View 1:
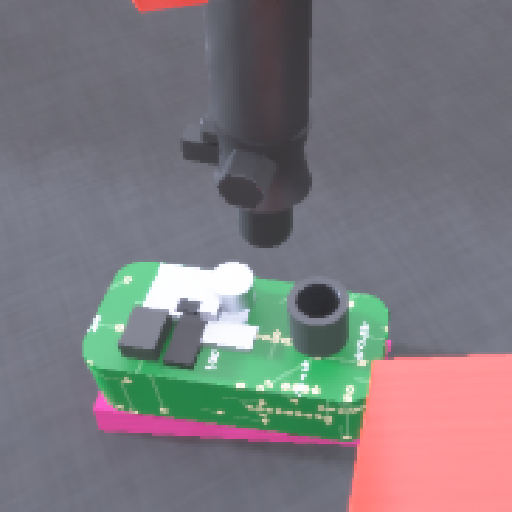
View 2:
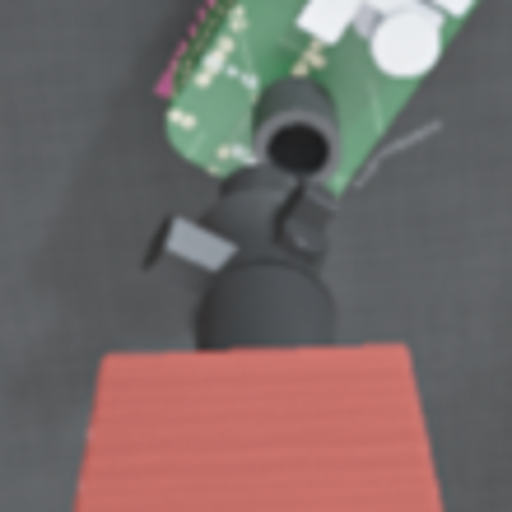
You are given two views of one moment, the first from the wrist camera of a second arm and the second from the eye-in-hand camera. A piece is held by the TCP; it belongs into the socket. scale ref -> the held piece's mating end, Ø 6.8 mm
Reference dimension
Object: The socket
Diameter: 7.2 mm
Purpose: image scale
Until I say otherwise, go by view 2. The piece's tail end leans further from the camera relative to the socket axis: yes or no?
Yes

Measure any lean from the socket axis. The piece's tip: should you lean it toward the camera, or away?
away

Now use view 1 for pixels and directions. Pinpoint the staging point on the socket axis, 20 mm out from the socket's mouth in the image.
(314, 219)

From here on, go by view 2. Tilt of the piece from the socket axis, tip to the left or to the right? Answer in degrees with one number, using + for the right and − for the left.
-1

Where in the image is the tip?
(255, 193)

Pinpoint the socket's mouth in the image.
(297, 152)

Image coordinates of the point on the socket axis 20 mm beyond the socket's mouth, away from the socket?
(305, 239)

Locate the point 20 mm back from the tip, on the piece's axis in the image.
(264, 324)

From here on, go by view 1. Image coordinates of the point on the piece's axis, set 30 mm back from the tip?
(258, 32)

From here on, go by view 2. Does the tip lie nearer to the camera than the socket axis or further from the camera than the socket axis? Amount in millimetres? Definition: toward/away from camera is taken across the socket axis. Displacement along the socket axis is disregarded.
Nearer, 8.6 mm

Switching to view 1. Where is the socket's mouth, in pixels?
(318, 300)

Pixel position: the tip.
(265, 229)

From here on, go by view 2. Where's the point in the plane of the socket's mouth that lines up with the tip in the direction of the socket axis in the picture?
(253, 82)

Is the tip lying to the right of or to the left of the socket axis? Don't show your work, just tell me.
Left

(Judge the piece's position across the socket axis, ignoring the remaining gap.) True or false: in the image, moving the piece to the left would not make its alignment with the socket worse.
False

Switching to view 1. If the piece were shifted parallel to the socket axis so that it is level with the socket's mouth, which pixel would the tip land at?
(278, 338)

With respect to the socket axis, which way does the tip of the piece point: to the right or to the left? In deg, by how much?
Left, 3 deg

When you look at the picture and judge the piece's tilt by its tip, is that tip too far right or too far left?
The tip is too far left.
